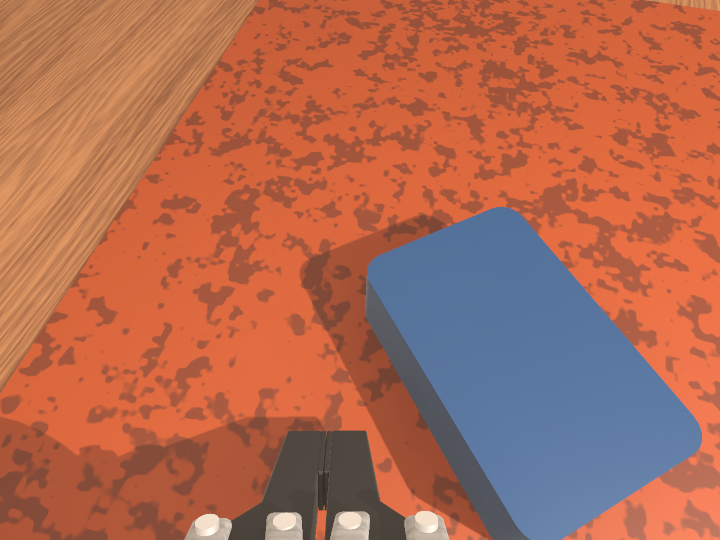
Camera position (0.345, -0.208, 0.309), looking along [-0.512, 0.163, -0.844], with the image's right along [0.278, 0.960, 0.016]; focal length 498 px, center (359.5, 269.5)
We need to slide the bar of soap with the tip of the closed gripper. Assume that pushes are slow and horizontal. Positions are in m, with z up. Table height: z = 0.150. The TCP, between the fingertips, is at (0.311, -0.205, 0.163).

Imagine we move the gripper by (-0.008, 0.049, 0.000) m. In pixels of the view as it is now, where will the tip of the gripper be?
(477, 376)

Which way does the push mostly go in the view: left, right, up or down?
right

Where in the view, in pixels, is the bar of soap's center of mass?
(507, 361)

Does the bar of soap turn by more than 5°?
No.

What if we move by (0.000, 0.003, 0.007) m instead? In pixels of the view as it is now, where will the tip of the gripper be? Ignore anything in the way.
(335, 439)

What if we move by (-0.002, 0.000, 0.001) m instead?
(325, 439)
